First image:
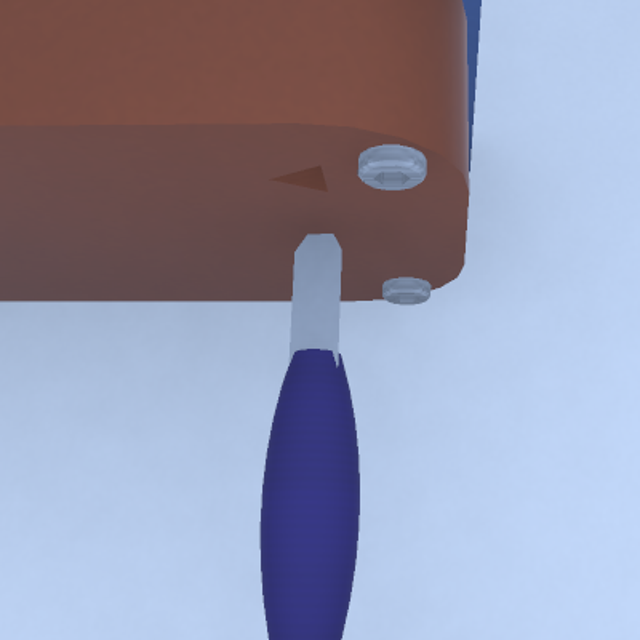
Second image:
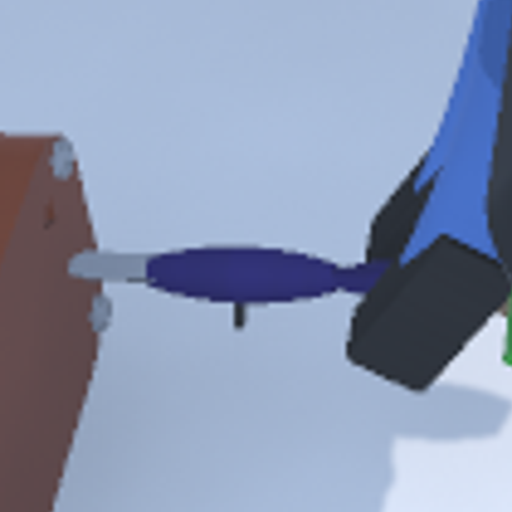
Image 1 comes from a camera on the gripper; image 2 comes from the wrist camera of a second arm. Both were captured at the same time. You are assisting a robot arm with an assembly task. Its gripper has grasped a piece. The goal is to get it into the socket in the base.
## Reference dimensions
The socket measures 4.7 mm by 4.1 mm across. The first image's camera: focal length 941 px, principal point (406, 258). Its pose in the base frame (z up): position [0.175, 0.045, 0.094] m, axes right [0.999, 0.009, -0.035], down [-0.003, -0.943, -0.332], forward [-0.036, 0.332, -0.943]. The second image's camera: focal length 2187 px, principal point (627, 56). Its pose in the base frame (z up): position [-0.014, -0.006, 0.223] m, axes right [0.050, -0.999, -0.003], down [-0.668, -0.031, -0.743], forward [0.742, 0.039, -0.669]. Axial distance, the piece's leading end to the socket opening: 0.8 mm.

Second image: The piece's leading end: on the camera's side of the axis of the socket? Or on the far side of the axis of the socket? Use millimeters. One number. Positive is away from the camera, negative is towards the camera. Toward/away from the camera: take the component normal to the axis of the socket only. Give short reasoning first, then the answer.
The second image: tip at (70, 268), socket at (49, 214)
The first image: tip at (322, 236), socket at (306, 179)
Let g be the gap along the axis, d the offset away from the second image's camera, and s the offset downward in the second image
s ≈ 6.5 mm
In the second image it looks 2.8 mm out along the axis: 0.96 g + 0.29 d = 2.8
In the first image it looks 1.5 mm across the axis (right is positive): 0.78 d - 0.62 s = 1.5
Solving: g = 0.8 mm, d = 7.1 mm
So: +7.1

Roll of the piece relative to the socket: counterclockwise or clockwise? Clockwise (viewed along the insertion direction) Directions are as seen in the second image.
clockwise
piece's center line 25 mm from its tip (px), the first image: (308, 555)
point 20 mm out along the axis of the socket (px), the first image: (292, 457)
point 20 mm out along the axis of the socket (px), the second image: (213, 220)
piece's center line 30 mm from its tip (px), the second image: (310, 277)
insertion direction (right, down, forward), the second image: [-1.00, -0.03, 0.04]
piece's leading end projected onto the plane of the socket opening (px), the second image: (63, 268)
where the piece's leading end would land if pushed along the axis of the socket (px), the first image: (322, 227)

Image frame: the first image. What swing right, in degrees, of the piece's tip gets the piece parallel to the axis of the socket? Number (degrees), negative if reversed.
0
